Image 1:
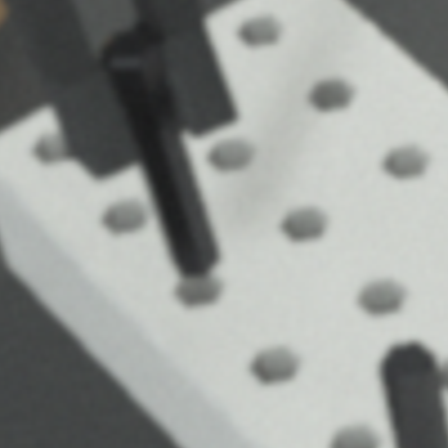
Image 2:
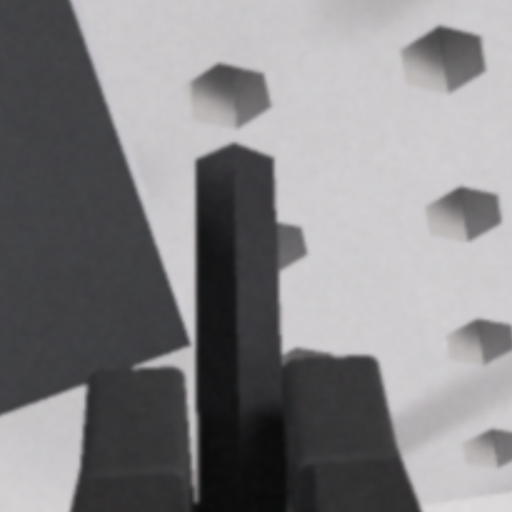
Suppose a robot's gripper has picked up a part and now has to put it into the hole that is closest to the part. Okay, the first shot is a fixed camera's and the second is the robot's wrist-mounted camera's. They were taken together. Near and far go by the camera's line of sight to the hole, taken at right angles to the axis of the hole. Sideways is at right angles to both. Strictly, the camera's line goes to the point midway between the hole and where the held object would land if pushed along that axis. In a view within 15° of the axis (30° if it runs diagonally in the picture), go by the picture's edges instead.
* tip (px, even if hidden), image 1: [196, 262]
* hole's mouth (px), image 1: [199, 288]
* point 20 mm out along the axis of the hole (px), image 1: [180, 216]
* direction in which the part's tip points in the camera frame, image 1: [0.03, 0.70, 0.71]
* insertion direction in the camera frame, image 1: [0.00, 0.71, 0.70]
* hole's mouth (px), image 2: [227, 97]
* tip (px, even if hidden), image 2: [235, 170]
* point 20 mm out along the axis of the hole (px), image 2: [237, 233]
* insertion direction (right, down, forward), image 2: [-0.09, -0.81, 0.58]
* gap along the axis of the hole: 9.1 mm
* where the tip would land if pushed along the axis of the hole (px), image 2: [230, 110]
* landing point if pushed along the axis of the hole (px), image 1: [205, 294]

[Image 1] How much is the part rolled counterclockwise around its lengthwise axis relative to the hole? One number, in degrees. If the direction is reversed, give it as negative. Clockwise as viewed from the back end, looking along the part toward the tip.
-9.1

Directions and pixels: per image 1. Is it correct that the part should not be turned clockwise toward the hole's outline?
Yes

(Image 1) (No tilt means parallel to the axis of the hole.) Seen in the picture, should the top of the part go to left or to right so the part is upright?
right

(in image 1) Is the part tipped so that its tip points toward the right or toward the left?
Its tip points toward the right.

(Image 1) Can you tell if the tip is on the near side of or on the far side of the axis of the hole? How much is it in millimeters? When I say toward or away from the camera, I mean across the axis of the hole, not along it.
near side, 1.9 mm

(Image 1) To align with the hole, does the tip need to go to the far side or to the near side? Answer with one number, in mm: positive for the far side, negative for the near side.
+1.9

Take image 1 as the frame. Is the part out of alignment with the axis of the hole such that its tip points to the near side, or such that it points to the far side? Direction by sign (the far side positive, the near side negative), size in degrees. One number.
+0.4

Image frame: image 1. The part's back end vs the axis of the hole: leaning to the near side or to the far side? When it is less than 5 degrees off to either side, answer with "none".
none

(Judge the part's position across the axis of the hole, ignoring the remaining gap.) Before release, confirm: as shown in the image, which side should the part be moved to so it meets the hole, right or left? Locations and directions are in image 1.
Left

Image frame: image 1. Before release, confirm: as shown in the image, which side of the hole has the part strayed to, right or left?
Right
